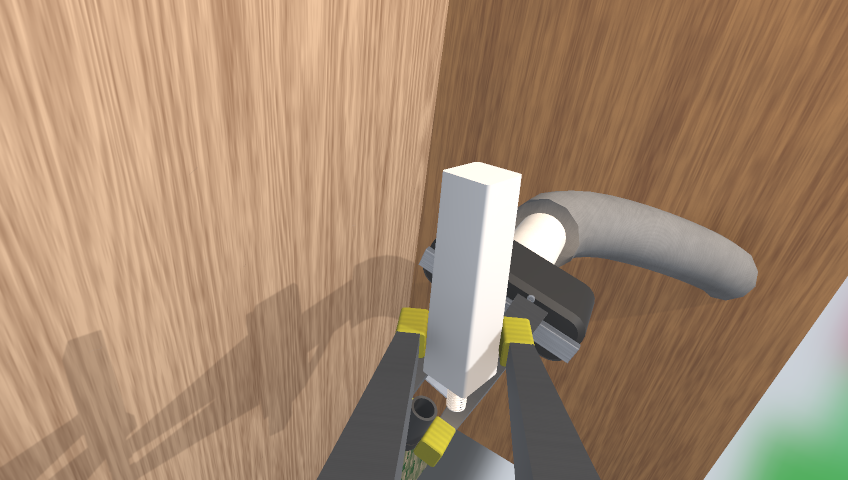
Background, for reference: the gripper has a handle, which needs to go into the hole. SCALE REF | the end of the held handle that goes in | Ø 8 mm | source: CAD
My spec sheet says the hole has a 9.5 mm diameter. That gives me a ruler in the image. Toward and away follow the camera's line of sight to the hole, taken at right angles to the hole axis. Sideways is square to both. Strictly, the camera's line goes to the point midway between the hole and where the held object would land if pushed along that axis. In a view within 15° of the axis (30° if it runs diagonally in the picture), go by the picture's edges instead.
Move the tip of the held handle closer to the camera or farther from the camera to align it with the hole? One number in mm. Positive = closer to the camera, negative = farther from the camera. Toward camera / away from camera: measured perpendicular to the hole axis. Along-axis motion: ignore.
-1.0
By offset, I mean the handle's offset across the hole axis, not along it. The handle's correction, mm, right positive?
-9.9 mm
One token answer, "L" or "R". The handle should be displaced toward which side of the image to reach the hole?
L
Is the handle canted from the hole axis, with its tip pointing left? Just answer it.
No
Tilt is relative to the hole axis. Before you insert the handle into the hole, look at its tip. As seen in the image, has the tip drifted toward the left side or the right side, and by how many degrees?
The right side, 20 degrees
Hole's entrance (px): [424, 407]
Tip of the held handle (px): [455, 405]
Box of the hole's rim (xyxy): [413, 398, 434, 418]
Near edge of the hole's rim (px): [419, 415]
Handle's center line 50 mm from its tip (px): [468, 299]
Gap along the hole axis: 13.7 mm
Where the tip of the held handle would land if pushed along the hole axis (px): [442, 424]
